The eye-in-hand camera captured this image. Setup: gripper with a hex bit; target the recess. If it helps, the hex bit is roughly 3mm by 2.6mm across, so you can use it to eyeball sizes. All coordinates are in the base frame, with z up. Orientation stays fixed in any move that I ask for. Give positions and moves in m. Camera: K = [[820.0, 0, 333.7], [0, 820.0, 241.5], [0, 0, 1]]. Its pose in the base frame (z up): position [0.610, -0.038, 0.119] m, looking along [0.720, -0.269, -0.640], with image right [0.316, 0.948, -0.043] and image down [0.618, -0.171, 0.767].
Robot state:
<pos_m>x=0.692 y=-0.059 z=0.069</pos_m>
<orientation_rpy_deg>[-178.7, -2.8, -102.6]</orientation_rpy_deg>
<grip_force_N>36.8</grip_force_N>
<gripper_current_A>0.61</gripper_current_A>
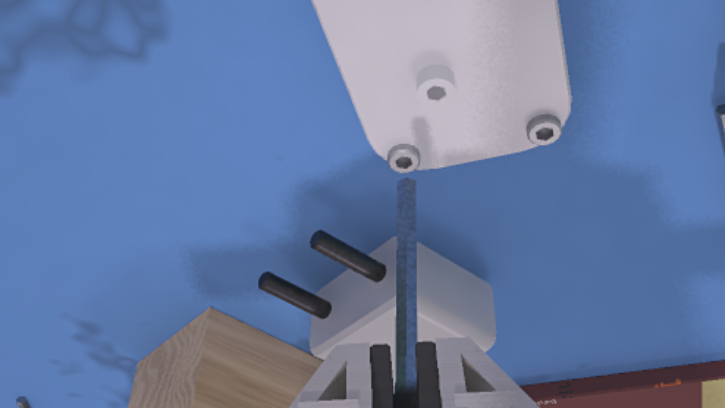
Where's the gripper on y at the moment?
-0.059
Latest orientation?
[-178.7, -2.8, -102.6]
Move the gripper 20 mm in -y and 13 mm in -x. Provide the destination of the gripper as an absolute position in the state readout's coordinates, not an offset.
x=0.679 y=-0.079 z=0.069
